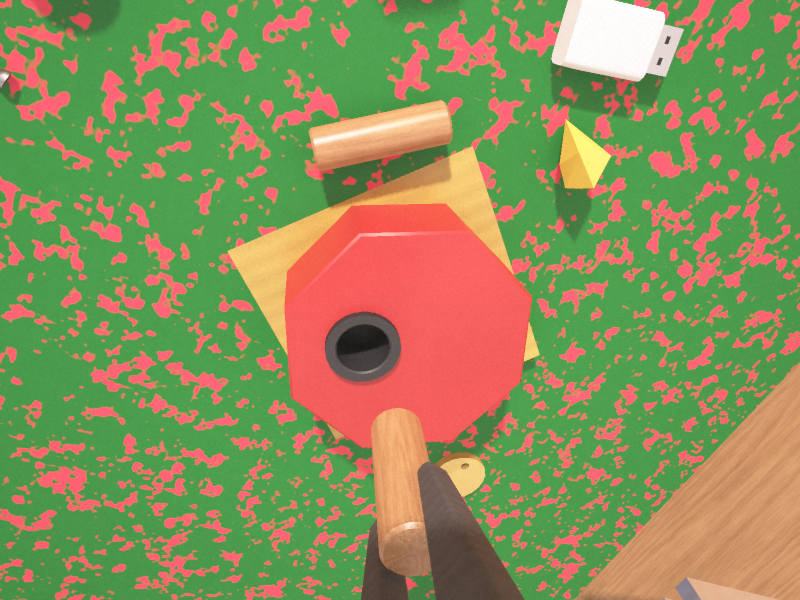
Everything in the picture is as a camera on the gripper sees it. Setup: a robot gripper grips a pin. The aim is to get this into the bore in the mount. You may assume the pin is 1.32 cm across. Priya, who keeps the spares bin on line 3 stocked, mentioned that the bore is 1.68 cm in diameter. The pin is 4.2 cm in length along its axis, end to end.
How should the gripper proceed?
Swing the pin's rear end 3° to the right and 6° further from the camera, pivoting on its tip. Shift the pin 4.5 mm to the left and 4.1 mm nearer to the camera. Then slide it straight in.

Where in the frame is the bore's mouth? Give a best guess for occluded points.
(363,349)

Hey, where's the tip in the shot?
(396,428)

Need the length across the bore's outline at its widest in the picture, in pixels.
54 px

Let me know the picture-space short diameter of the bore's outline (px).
46 px

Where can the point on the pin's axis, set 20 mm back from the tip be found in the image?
(403,477)

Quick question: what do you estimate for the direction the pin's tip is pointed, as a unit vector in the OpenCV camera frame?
[-0.09, -0.34, 0.93]

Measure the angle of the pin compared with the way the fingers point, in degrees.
0°

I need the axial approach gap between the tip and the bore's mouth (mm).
36.0 mm

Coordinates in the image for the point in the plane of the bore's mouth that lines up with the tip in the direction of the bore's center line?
(379,357)
